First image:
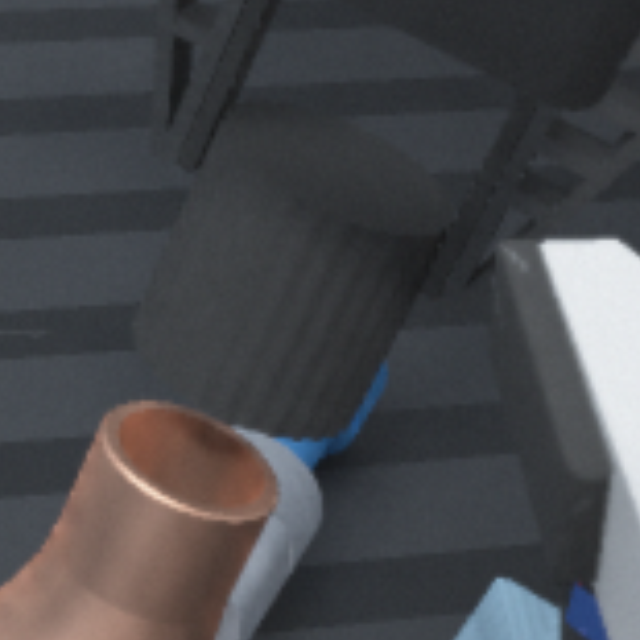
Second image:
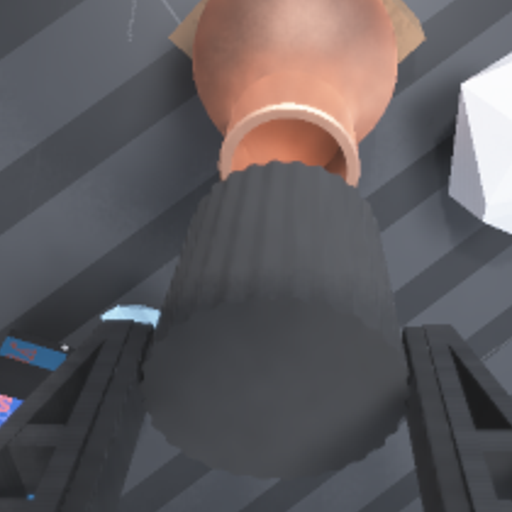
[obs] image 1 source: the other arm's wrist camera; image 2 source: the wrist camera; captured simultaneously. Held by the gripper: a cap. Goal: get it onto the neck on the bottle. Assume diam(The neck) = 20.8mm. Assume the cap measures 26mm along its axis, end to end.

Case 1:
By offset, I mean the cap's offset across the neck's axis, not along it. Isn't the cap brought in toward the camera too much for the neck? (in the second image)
No
